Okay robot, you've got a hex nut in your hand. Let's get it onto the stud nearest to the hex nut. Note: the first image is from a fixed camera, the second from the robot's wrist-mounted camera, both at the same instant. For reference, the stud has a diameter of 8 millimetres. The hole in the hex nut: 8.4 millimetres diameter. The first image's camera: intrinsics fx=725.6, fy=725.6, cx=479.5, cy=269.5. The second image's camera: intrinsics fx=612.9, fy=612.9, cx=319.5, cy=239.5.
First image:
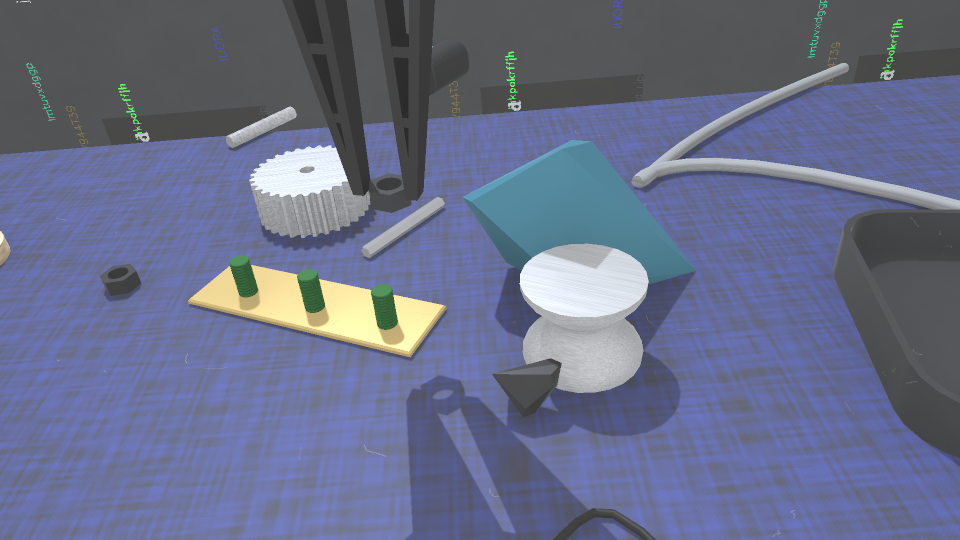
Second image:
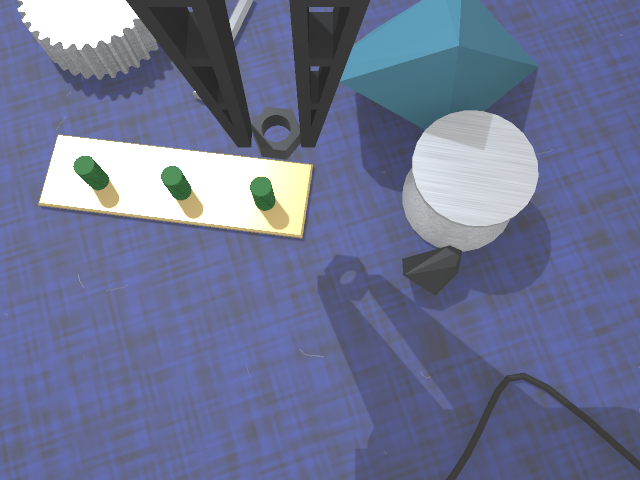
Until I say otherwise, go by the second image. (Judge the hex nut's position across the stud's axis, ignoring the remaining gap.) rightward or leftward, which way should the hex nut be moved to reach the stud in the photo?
leftward
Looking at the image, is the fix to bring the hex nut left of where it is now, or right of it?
The fix is to bring it left.
